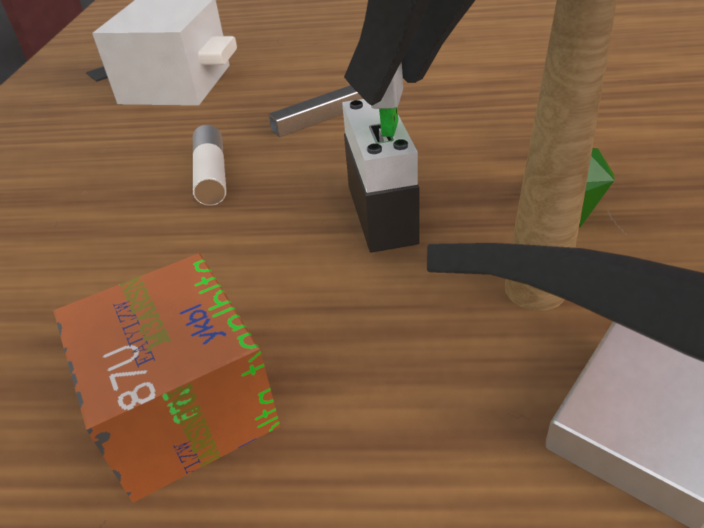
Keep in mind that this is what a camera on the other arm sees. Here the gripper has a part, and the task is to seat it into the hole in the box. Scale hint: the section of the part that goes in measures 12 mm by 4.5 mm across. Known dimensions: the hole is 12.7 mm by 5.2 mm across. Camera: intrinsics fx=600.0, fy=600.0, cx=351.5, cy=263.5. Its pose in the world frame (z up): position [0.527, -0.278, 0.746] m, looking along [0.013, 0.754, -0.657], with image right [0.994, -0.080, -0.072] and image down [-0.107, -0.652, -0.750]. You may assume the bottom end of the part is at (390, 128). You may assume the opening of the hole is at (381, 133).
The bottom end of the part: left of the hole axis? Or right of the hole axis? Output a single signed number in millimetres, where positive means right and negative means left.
3.5
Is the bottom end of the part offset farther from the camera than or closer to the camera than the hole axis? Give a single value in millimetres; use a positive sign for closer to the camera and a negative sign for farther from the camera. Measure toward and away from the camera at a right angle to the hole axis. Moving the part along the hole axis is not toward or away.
-2.3
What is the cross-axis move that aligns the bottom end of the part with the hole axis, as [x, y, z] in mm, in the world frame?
[-3.7, -2.0, 0.0]
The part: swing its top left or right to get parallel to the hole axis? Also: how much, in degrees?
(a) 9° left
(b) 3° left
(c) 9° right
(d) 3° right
d
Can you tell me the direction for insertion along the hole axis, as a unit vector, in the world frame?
[0.00, 0.00, -1.00]
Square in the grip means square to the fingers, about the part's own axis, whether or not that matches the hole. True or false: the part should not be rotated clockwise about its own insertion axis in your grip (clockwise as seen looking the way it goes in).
False
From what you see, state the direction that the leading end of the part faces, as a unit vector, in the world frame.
[0.05, 0.00, -1.00]
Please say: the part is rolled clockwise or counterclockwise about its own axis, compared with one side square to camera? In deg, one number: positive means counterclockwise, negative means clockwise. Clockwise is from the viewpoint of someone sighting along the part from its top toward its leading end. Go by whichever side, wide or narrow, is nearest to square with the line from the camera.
-12
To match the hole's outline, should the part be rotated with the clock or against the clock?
against
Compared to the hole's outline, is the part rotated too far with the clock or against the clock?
with
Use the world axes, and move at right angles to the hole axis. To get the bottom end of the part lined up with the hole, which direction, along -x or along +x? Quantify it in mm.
-x, 3.7 mm
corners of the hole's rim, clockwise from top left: (370, 126), (384, 124), (391, 140), (377, 142)
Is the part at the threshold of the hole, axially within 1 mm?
yes
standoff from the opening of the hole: 0.4 mm
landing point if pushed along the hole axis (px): (390, 129)
